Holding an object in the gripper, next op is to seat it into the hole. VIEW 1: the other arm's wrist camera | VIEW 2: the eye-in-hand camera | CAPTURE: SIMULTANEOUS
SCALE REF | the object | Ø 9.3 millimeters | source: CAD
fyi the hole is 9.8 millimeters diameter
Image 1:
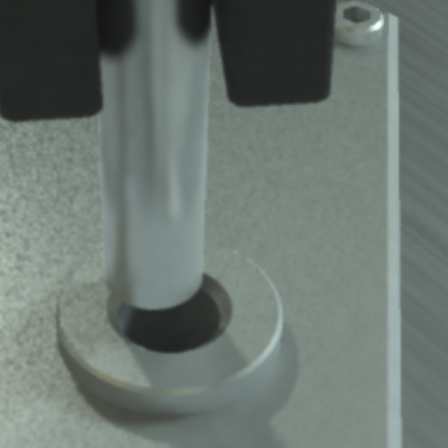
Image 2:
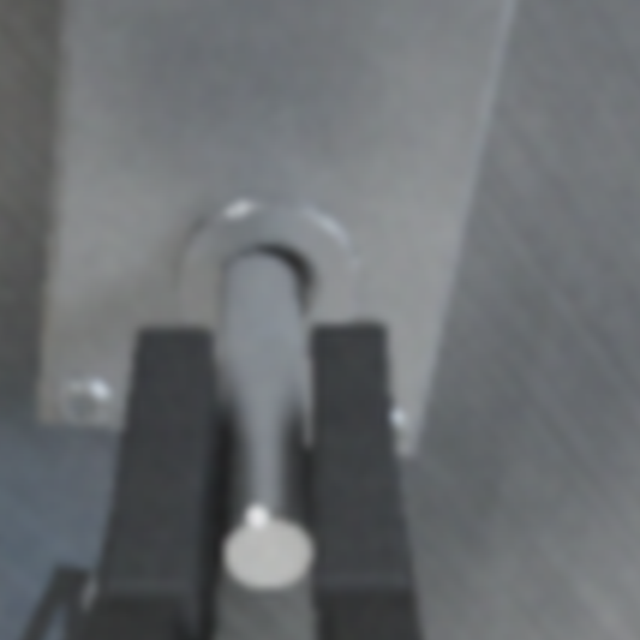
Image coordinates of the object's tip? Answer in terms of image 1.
(153,280)
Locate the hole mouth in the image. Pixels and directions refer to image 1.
(169,308)
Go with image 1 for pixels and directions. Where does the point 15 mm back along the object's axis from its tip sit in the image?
(153,152)
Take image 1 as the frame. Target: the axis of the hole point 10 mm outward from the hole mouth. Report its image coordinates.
(170,227)
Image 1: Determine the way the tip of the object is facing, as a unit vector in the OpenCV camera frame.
[-0.03, 0.65, 0.76]
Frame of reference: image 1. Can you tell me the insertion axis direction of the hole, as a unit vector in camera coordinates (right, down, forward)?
[-0.03, 0.65, 0.76]
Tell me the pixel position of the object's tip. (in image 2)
(256,286)
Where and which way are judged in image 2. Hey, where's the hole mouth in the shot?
(269,286)
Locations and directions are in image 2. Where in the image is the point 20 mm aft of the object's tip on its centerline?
(260,380)
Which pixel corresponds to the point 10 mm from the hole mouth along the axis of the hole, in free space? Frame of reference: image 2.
(271,330)
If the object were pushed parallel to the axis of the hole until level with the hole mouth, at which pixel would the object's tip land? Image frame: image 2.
(256,276)
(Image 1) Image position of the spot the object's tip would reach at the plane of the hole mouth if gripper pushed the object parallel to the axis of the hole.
(153,298)
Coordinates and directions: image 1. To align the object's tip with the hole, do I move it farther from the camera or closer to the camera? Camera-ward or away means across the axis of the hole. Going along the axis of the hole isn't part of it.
Closer
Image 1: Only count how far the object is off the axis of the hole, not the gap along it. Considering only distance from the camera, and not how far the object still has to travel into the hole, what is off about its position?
It is too far from the camera
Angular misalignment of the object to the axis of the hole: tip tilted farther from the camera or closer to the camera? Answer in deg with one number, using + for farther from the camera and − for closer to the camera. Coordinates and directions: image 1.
0
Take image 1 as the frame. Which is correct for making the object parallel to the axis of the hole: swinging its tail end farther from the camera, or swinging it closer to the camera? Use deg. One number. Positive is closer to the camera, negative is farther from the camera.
0
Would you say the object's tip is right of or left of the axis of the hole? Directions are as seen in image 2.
Left
